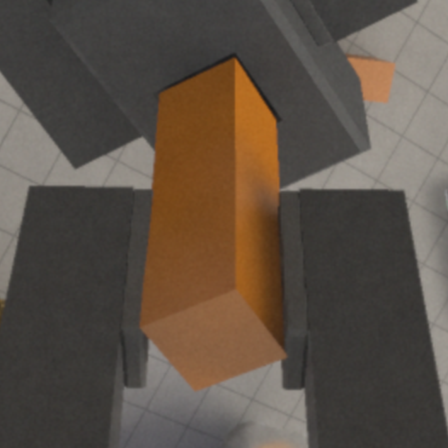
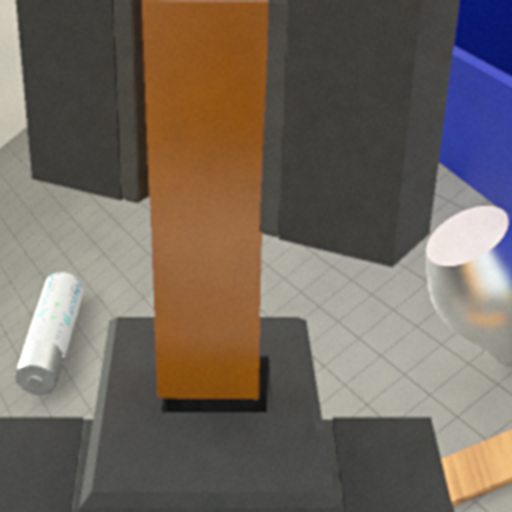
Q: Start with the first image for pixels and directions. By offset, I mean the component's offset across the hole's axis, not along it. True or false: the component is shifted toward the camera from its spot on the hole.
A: True

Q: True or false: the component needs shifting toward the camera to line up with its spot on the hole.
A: False

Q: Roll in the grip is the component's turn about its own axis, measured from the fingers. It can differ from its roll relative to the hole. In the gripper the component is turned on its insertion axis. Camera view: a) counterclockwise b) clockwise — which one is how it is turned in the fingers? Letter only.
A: a
